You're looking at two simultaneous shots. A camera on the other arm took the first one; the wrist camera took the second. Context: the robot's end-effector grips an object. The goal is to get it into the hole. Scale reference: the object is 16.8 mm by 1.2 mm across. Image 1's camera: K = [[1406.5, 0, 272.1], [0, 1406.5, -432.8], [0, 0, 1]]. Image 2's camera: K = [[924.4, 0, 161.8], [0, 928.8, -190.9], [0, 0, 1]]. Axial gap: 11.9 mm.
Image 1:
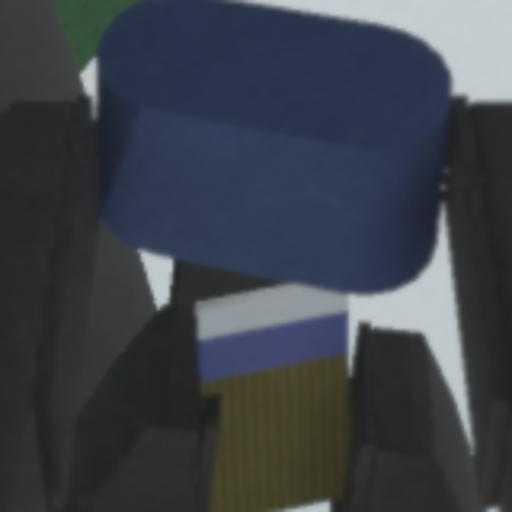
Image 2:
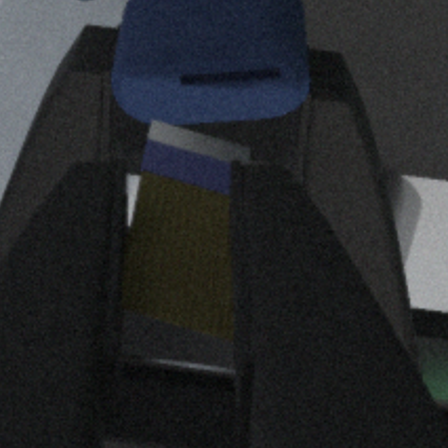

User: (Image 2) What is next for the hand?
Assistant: Tilt the object's tail end 4° right, pivoting on its tip. Turn it 24° counterclockwise, as seen from its tail end. Move the object 4.6 mm right and 1.7 mm closer to the camera. Then slide it straight in.
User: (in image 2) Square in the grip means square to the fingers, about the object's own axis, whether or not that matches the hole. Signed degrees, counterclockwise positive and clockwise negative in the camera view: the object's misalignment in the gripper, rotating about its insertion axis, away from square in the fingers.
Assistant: -14°
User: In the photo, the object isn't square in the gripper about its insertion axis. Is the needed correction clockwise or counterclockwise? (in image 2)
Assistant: Counterclockwise
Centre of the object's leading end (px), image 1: [272, 291]
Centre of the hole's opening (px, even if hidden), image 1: [234, 190]
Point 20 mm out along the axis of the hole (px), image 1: [229, 333]
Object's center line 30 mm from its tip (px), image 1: [279, 496]
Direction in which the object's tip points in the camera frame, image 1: [-0.03, -0.95, -0.32]
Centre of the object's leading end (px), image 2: [200, 136]
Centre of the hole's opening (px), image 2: [229, 77]
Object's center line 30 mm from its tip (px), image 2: [175, 308]
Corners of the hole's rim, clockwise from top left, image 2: [178, 76], [279, 69], [281, 78], [181, 86]
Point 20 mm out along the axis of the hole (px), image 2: [227, 170]
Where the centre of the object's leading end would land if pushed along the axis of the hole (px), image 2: [203, 83]
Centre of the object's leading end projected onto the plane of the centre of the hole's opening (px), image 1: [276, 205]
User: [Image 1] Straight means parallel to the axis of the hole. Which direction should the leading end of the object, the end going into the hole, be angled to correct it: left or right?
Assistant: right
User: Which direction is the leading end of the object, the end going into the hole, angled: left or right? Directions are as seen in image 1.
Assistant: left
